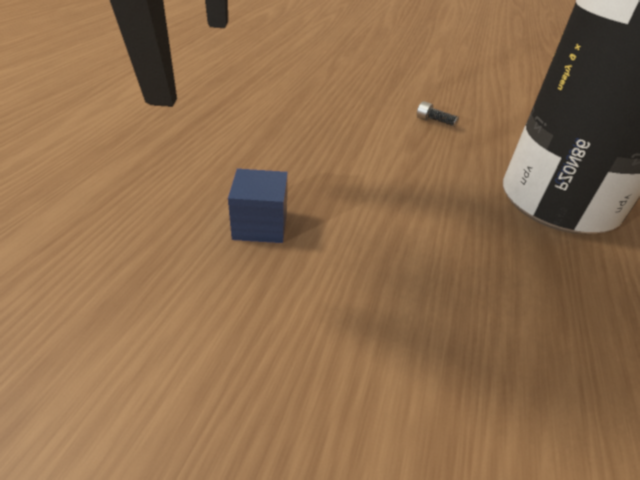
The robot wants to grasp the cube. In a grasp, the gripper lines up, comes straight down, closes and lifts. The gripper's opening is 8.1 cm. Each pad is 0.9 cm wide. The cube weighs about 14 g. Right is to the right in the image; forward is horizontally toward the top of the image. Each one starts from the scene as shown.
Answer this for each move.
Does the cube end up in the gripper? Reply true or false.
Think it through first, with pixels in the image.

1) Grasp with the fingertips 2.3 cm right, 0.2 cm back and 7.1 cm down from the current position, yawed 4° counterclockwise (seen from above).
Open fingertips: (264, 166) and (253, 268)
Their height above the table: 1.0 cm
Way in: clear.
The fingers overlap it by 1.5 cm from their tips.
Width at the pads: 2.5 cm
Once gripped, the pads press on it head-on.
Weight: about 14 g
Center of mass: (259, 205), 0.1 cm horizontally from the middle of where it's gripped
The pads can hold that.
Answer: true

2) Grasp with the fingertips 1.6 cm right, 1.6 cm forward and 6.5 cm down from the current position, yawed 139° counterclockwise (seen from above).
Open fingertips: (181, 211) and (304, 153)
Their height above the table: 1.5 cm
Way in: clear.
The fingers overlap it by 1.0 cm from their tips.
They meet a corner or a slope.
That's too steep for friction to hold.
Answer: false

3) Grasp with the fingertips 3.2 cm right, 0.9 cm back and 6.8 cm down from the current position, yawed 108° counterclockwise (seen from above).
Open fingertips: (189, 225) and (356, 205)
Their height above the table: 1.2 cm
Way in: clear.
The fingers overlap it by 1.3 cm from their tips.
Width at the pads: 2.5 cm
Once gripped, the pads press on it about 5° from head-on.
Weight: about 14 g
Center of mass: (259, 205), 0.9 cm horizontally from the middle of where it's gripped
The pads can hold that.
Answer: true

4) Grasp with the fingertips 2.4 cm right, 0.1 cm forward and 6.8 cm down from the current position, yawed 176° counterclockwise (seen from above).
Open fingertips: (243, 257) and (275, 159)
Their height above the table: 1.3 cm
Way in: clear.
The fingers overlap it by 1.2 cm from their tips.
Width at the pads: 2.5 cm
Once gripped, the pads press on it head-on.
Weight: about 14 g
Center of mass: (259, 205), 0.0 cm horizontally from the middle of where it's gripped
The pads can hold that.
Answer: true

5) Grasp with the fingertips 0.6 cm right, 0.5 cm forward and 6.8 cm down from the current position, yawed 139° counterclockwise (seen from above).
Open fingertips: (153, 229) and (285, 165)
Their height above the table: 1.3 cm
Way in: clear.
The fingers overlap it by 1.2 cm from their tips.
They meet a corner or a slope.
That's too steep for friction to hold.
Answer: false

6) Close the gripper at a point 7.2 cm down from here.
Open fingertips: (193, 263) and (229, 163)
Their height above the table: 0.8 cm
Way in: clear.
Between the pads: nothing. They close 0.6 cm to the side of it.
Answer: false

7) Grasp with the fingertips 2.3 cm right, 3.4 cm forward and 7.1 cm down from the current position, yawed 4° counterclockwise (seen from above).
Open fingertips: (270, 135) and (262, 214)
Their height above the table: 1.0 cm
Way in: a finger hits the cube at (254, 192).
Answer: false

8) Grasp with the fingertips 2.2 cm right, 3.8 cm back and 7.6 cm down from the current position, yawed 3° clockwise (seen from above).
Open fingertips: (227, 344) and (264, 212)
Their height above the table: 0.4 cm
Way in: a finger hits the cube at (271, 176).
Answer: false
